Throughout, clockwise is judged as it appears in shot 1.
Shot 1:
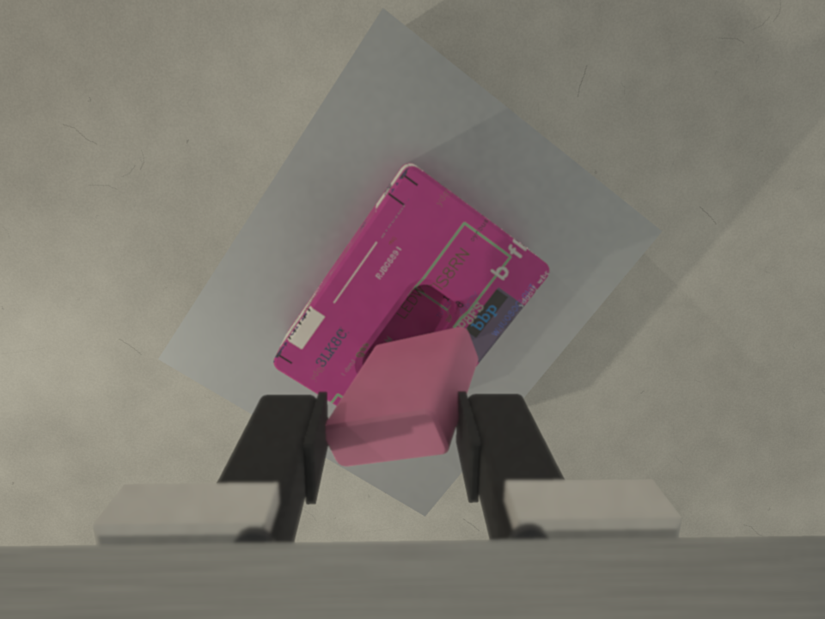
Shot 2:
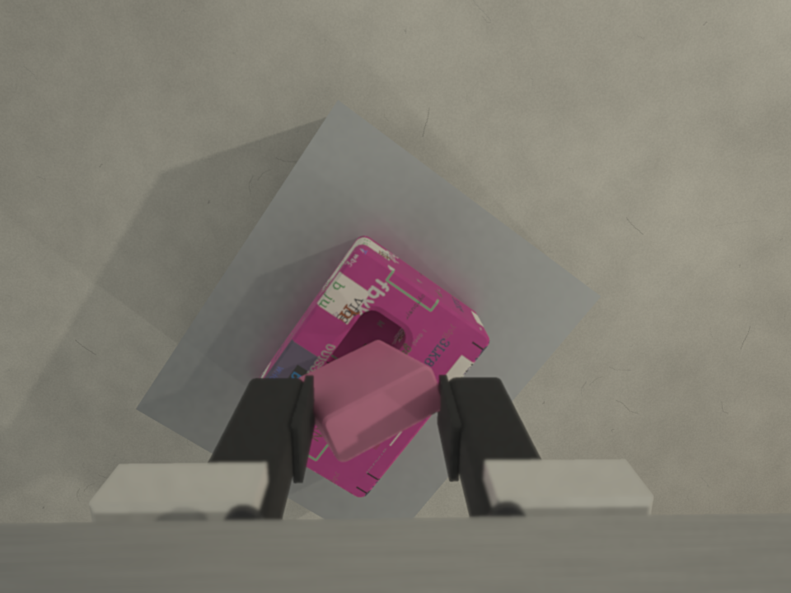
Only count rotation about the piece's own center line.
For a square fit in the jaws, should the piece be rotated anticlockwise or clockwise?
clockwise

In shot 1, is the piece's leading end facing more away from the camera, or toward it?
away

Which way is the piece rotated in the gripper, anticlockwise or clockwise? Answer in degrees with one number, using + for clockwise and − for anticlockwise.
-22.7

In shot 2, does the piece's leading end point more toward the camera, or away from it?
away
